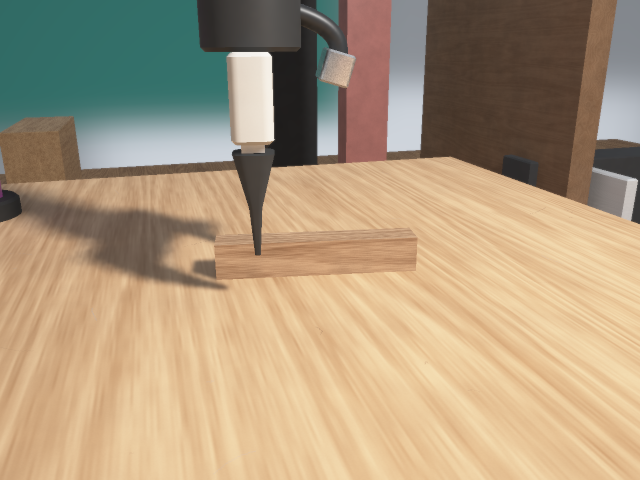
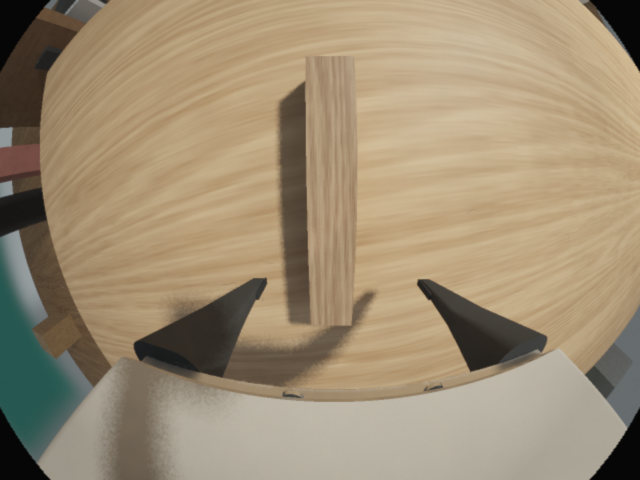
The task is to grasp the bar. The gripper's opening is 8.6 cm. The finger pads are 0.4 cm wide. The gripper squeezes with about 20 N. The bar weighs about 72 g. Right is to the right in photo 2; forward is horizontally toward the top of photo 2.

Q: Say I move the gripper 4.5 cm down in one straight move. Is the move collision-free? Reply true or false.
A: false
